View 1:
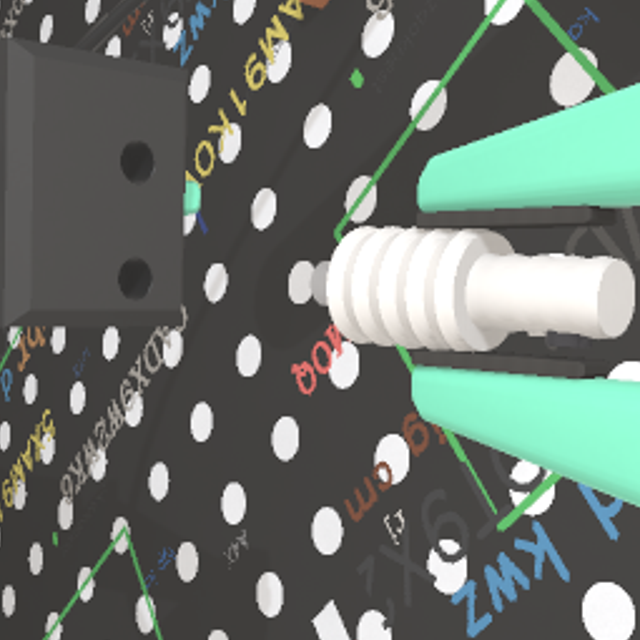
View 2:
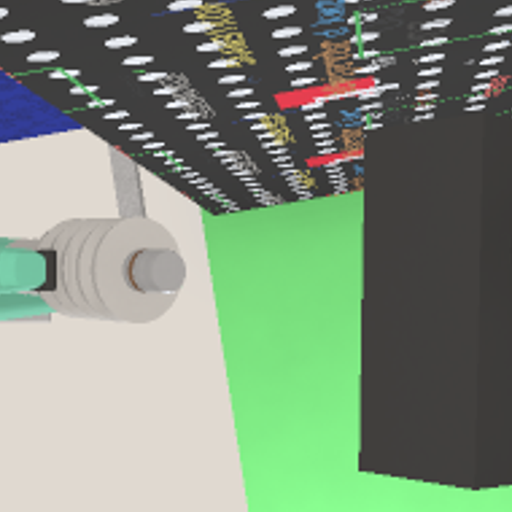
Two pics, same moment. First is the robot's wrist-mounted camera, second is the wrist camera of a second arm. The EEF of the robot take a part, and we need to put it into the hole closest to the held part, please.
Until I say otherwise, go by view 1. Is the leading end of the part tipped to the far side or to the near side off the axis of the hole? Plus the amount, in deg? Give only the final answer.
2 deg to the near side
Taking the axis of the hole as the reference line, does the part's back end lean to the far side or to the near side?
Far side
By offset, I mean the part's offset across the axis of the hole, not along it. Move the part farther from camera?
Yes
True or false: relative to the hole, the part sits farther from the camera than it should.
False
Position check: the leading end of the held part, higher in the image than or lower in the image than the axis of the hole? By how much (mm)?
0.1 mm lower
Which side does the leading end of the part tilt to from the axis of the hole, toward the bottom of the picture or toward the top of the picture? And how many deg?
1 deg up
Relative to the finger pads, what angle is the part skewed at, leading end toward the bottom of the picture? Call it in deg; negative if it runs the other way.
-1
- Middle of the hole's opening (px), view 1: (135, 279)
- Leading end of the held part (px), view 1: (324, 283)
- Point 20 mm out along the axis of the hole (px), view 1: (231, 280)
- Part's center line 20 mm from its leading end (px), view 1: (474, 291)
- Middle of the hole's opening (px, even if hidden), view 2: (396, 255)
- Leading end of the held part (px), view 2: (169, 271)
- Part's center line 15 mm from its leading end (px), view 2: (99, 269)
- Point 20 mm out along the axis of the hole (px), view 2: (261, 259)
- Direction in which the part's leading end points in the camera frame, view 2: [0.66, 0.09, -0.75]
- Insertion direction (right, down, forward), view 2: [0.64, 0.06, -0.77]
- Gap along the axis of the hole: 37.1 mm
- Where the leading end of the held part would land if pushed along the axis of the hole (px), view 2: (395, 267)
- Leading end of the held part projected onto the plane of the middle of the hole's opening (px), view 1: (129, 279)
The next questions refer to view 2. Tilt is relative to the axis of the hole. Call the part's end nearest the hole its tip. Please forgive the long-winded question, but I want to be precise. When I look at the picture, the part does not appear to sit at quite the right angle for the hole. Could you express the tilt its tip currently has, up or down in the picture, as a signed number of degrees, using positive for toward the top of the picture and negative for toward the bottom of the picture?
-2°
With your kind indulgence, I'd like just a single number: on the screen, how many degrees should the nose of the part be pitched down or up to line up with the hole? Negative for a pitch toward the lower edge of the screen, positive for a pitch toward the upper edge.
+2°
